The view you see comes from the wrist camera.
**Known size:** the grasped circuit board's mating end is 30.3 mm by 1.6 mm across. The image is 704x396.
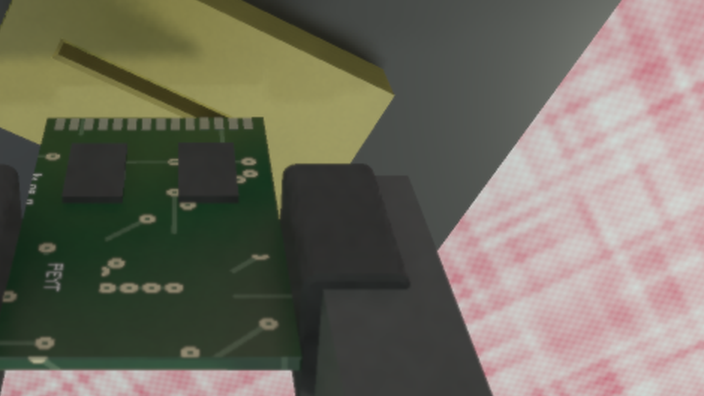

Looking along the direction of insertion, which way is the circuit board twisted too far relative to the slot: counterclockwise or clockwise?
counterclockwise

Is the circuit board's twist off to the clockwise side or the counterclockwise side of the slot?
counterclockwise
